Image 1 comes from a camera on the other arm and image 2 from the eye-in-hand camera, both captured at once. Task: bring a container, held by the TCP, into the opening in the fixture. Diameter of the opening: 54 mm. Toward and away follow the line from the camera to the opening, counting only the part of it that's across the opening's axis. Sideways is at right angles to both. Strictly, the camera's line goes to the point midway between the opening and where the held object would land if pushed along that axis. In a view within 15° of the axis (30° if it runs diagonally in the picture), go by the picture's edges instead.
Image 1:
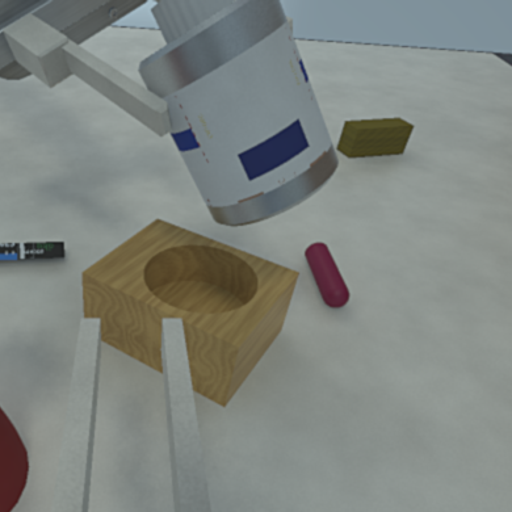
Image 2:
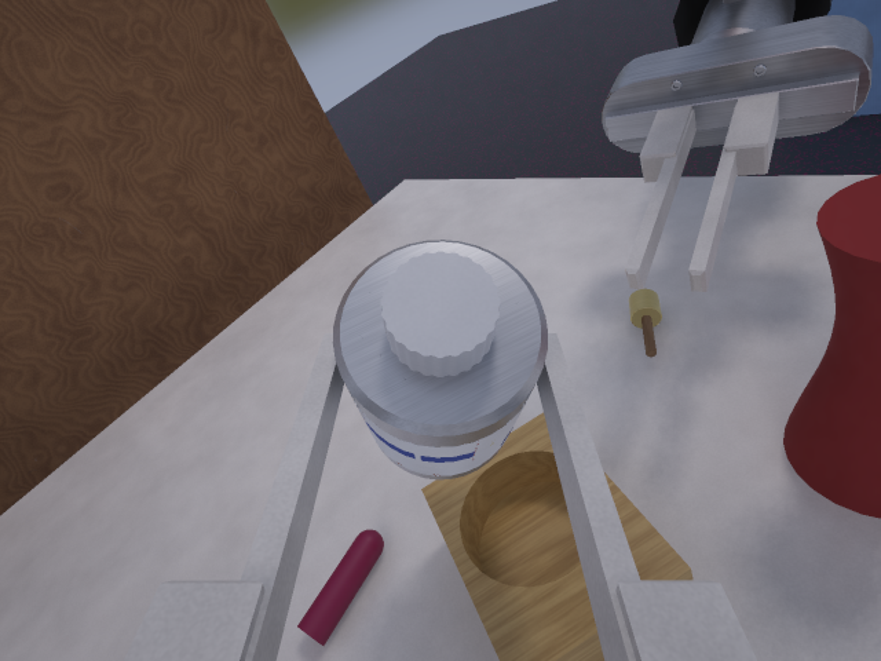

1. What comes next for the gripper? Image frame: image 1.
Swing the container's upper end 34 deg right and 5 deg to the near side, pivoting on its lower end. Shift the container 24.1 mm left and 1.3 mm to the far side. Then guide it straight in.
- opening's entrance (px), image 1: (200, 276)
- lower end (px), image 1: (274, 192)
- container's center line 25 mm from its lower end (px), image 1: (248, 135)
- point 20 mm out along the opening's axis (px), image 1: (205, 240)
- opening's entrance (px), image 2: (527, 512)
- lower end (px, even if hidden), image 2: (440, 406)
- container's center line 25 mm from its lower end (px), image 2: (440, 383)
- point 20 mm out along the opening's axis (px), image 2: (511, 482)
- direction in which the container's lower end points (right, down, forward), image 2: [0.00, 0.42, 0.91]
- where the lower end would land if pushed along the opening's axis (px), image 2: (484, 479)
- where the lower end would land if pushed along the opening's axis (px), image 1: (251, 286)
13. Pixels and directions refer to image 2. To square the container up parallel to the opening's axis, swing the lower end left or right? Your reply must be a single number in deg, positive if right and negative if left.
9
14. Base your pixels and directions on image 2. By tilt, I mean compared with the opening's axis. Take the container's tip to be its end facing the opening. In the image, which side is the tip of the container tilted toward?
Left
